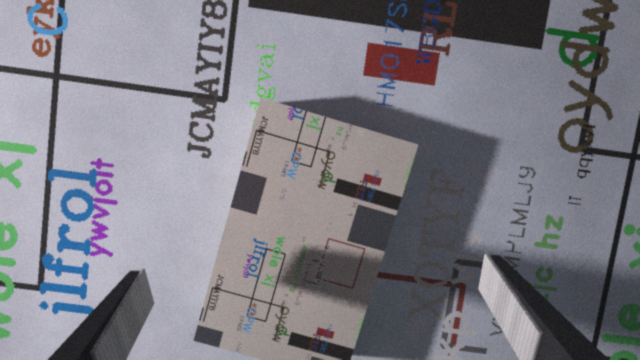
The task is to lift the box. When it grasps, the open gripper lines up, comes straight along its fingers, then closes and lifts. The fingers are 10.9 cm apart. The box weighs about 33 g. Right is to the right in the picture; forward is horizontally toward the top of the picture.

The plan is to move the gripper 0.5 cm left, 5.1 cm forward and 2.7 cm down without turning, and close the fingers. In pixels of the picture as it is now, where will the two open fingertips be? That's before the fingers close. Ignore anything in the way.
(161, 132) and (442, 121)

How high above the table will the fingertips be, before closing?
1.9 cm

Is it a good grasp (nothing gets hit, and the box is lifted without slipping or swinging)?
No

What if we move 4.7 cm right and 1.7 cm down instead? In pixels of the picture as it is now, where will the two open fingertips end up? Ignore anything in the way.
(296, 268) and (586, 256)

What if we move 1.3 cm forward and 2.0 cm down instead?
(170, 233) and (460, 221)

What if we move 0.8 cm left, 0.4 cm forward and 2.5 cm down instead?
(155, 253) and (434, 242)
